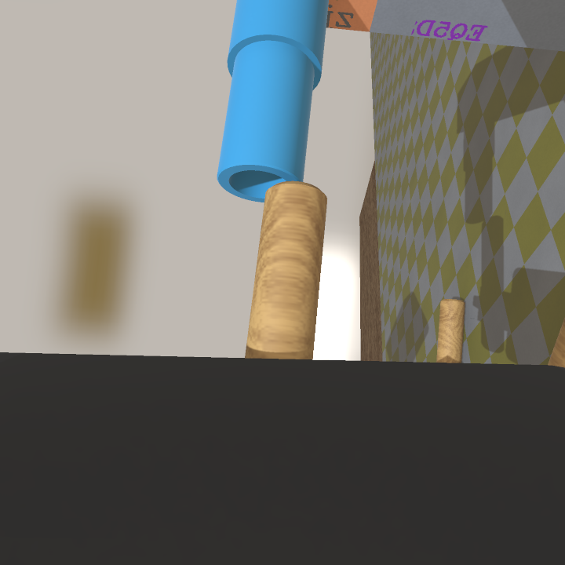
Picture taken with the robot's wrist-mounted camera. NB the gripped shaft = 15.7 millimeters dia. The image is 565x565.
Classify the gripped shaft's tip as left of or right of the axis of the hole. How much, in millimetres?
right, 9.8 mm
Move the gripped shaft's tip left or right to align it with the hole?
left
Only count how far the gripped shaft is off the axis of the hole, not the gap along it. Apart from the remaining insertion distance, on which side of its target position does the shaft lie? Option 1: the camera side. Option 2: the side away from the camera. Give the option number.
1
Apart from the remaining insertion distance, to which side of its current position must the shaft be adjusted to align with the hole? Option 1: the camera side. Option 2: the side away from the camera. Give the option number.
2
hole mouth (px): (259, 185)
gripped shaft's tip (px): (296, 192)
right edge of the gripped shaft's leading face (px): (322, 196)
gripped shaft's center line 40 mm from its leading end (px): (279, 351)
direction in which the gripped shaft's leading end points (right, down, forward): [0.11, -0.97, 0.24]
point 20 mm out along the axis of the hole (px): (250, 257)
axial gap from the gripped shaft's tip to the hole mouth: 3.4 mm
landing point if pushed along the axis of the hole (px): (298, 180)
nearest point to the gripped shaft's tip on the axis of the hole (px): (258, 197)
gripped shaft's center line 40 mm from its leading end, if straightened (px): (279, 351)
